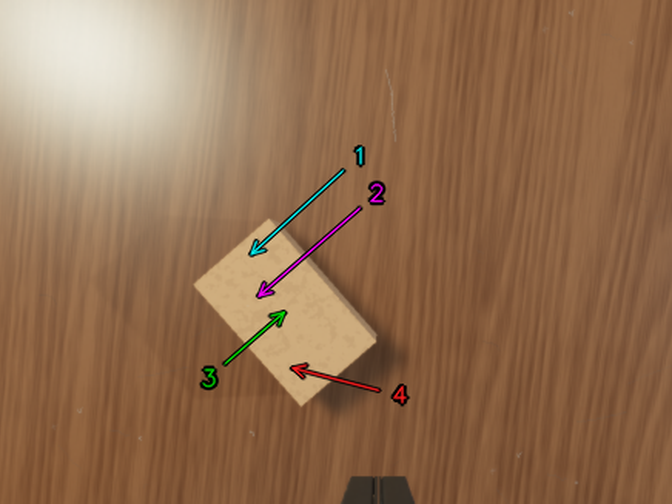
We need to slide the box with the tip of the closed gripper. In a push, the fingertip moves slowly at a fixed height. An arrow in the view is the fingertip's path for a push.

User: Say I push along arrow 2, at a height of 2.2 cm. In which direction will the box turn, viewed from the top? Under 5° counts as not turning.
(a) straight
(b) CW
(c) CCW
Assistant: c
